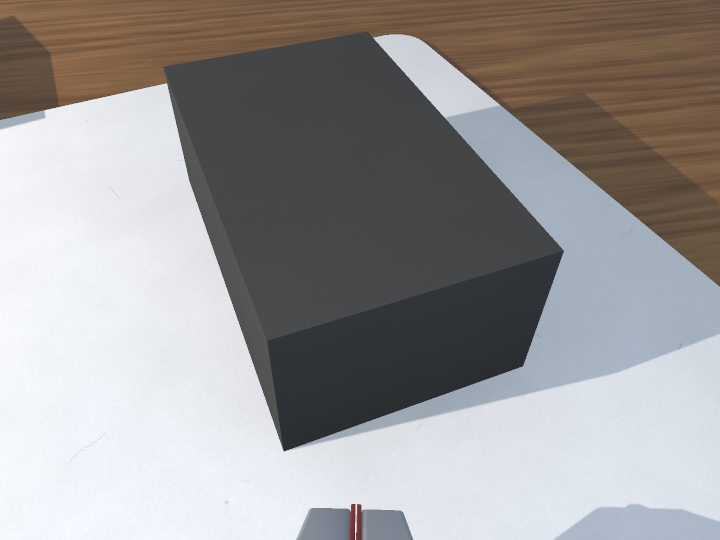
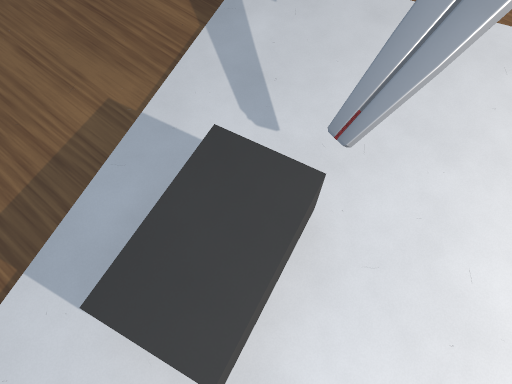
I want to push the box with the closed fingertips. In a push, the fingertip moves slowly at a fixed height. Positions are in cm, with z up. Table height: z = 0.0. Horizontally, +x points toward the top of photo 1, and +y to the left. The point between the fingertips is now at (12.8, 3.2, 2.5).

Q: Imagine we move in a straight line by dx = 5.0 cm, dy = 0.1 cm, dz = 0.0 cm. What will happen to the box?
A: It slides along with almost no turn.
